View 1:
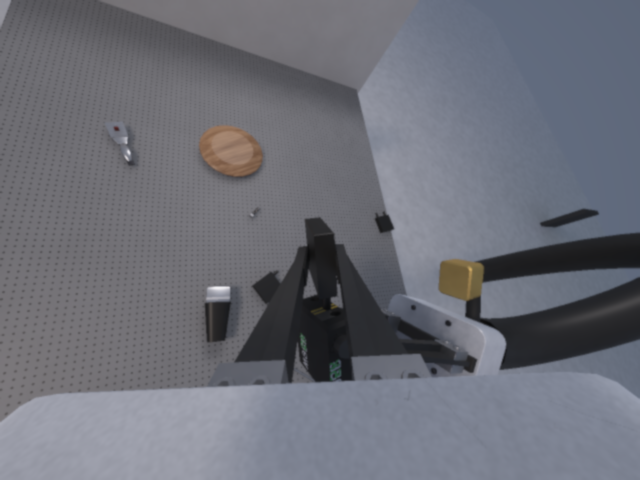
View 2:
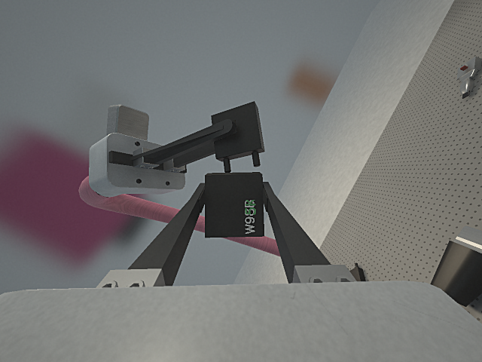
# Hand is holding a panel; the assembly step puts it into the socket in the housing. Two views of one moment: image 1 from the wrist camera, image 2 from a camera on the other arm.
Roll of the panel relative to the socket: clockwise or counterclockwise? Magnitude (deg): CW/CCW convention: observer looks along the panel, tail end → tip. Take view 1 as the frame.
20° clockwise

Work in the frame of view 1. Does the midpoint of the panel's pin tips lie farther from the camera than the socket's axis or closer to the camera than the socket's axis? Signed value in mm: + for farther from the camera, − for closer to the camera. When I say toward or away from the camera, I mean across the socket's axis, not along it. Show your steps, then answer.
View 1: tip at (323, 297), socket at (324, 305)
View 2: tip at (242, 169), socket at (236, 173)
Let g be the gap along the axis, d the offset away from view 1's camera, and s the offset to the right in view 1
s ≈ -0.6 mm
In view 1 it looks 4.8 mm out along the axis: 0.89 g + 0.45 d = 4.8
In view 2 it looks 4.5 mm across the axis (right is positive): 0.86 d - 0.5 s = 4.5
Solving: g = 2.9 mm, d = 4.9 mm
Final answer: 4.9

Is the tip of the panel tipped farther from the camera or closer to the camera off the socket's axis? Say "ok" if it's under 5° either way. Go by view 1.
Farther

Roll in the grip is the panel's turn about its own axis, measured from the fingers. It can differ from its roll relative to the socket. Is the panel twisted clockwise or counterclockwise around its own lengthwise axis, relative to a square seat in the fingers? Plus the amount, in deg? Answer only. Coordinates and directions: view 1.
11° counterclockwise
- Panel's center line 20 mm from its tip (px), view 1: (321, 270)
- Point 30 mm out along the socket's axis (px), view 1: (321, 260)
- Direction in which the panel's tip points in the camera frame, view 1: [0.07, 0.94, 0.32]
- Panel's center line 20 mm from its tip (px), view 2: (238, 145)
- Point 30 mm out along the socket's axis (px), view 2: (235, 137)
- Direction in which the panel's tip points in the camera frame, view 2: [0.13, 0.98, -0.16]
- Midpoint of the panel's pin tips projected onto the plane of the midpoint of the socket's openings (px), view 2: (242, 173)
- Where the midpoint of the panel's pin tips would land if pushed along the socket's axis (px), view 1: (323, 301)
